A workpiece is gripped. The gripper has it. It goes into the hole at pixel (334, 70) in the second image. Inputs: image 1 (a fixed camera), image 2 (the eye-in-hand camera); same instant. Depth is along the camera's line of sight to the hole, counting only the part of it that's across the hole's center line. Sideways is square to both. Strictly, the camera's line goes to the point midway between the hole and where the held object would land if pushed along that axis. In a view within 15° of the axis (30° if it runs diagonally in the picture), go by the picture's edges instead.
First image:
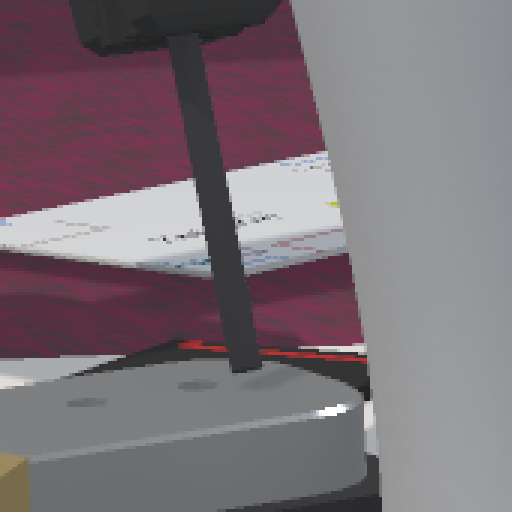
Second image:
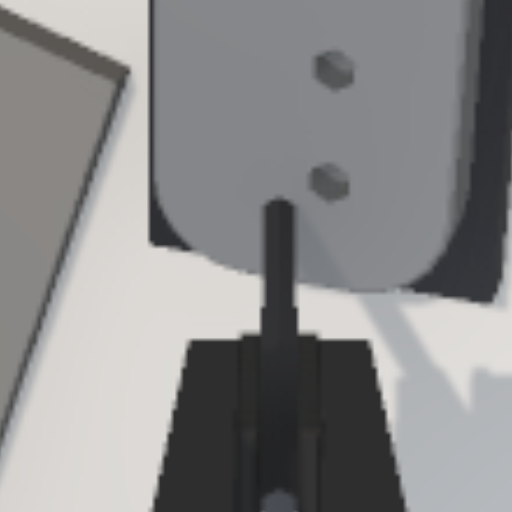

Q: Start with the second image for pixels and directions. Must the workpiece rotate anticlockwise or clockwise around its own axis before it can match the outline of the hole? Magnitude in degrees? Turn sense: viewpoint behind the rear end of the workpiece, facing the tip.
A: Can't tell exactly from this view: probably between 13.0° clockwise and 16.0° anticlockwise. A closer look or another angle would help.
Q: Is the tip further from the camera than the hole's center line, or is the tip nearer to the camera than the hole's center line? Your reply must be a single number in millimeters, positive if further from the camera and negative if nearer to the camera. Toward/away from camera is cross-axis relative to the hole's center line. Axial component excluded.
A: 15
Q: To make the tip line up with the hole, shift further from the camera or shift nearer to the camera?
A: Nearer
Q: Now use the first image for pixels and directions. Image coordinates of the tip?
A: (247, 371)
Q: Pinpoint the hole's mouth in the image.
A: (87, 402)
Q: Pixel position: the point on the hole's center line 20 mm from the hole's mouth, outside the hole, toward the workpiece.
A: (75, 191)
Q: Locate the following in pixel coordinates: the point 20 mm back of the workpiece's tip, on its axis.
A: (206, 162)
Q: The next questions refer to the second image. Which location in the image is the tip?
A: (279, 211)
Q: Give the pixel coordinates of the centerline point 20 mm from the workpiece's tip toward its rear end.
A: (279, 324)
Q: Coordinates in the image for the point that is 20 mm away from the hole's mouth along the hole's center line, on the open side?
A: (269, 167)
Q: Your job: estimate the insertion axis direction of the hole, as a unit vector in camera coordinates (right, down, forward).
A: [0.29, -0.43, 0.86]
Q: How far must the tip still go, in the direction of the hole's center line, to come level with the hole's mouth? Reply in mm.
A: 2 mm
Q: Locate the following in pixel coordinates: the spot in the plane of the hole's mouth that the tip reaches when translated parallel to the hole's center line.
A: (284, 204)
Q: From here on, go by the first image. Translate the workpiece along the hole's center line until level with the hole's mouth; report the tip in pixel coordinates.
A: (248, 388)
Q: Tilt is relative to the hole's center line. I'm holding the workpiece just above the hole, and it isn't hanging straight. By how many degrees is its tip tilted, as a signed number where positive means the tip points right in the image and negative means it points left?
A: 7.8°
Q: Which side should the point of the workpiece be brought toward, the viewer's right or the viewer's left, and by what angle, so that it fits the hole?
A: The viewer's left, 7.8°
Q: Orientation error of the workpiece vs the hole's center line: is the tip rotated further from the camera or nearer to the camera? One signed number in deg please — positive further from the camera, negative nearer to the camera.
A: -15.1
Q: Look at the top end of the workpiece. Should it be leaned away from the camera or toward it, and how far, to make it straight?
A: Toward the camera, 15.1 degrees
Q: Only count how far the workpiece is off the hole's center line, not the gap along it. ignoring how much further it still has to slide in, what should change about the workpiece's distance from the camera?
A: make it closer
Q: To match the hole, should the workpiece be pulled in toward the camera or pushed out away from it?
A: Pulled in
